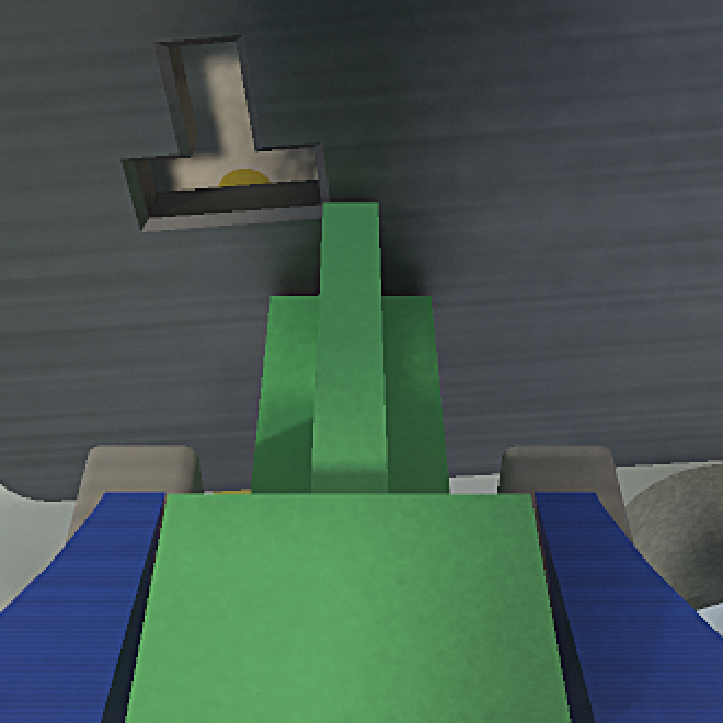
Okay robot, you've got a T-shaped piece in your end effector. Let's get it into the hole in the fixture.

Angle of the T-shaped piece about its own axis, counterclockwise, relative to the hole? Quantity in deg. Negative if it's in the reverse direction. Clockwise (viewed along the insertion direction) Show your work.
Across its tip, its midline runs from (279, 269) to (422, 269)
Matched to the hole, that would run from (280, 274) to (422, 263)
So it's rolled about 5° clockwise
=> -5
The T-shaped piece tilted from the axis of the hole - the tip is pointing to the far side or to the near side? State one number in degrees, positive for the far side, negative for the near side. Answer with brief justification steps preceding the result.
Tip at (350, 269)
50 mm back along its center line: (349, 697)
If it were straight, that would be at (348, 711)
The difference has a component of 13.6 px to the near side
At about 8.14 px/mm, that's 13.6 / 8.14 = 1.7 mm
Its rear end leans asin(1.7 / 50) = 2° that way, so its tip points to the far side
=> 2
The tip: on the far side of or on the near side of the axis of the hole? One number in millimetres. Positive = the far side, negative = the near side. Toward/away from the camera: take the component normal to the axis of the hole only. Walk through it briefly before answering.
Tip at (350, 269), hole at (218, 138)
Gap along the axis ≈ 0.4 mm
Pushed straight in, it lands at (350, 266)
Its miss has a component of 114.5 px to the far side
Scale that way ≈ 8.76 px/mm
Offset = 114.5 / 8.76 = 13.1 mm
=> 13.1
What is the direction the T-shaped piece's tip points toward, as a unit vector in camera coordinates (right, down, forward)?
[0.00, -0.66, 0.75]
